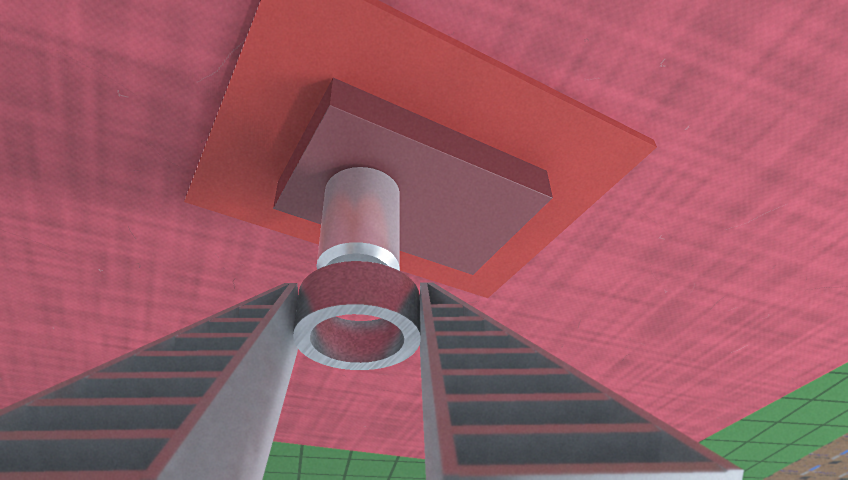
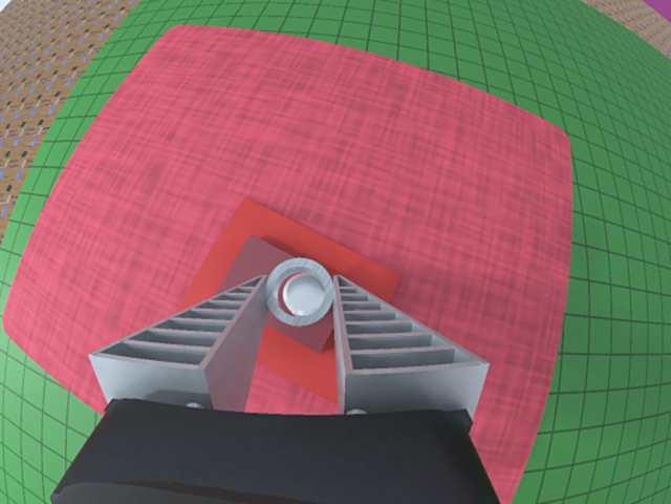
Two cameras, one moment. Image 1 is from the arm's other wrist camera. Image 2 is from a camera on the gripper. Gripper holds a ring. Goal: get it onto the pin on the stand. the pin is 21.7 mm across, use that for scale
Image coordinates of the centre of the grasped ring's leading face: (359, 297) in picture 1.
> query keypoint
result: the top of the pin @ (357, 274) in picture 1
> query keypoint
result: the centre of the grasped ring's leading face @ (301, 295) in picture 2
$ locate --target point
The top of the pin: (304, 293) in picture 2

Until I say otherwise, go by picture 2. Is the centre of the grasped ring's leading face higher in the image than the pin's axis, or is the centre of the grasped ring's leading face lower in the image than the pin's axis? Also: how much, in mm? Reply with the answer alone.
lower, 2.6 mm
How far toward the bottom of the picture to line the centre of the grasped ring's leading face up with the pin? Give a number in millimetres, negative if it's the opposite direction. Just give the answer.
-2.6
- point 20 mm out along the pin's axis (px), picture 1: (354, 341)
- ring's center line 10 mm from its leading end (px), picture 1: (357, 331)
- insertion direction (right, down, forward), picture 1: [-0.02, -0.77, 0.64]
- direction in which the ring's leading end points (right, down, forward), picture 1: [-0.02, -0.77, 0.64]
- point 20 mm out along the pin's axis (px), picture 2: (301, 285)
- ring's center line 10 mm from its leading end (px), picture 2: (299, 292)
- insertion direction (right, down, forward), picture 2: [-0.03, 0.29, 0.96]
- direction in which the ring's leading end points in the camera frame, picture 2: [-0.03, 0.28, 0.96]
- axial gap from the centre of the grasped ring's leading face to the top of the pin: 8.8 mm
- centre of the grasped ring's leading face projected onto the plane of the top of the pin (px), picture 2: (302, 298)
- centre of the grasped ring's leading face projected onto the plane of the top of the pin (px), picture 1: (361, 268)
